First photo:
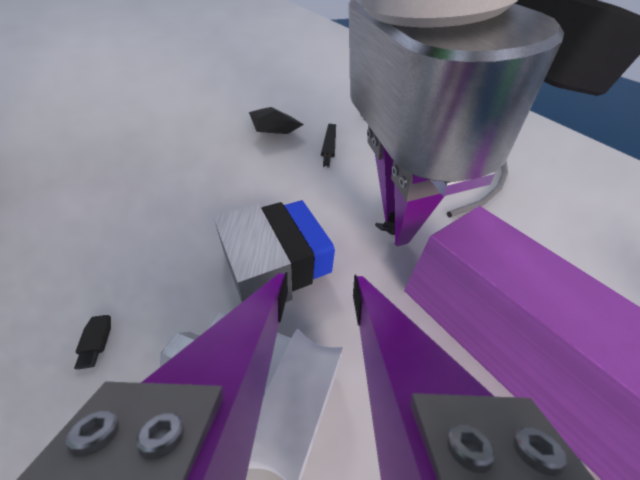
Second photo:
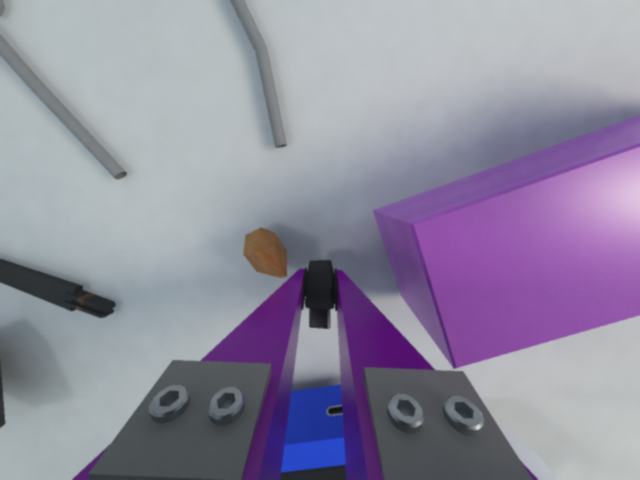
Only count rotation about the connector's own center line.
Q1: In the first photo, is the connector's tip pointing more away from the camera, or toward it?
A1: Toward
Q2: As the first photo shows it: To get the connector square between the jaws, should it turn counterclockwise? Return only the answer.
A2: No
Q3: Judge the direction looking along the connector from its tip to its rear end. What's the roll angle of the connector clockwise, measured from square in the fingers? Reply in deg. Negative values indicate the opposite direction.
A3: -20
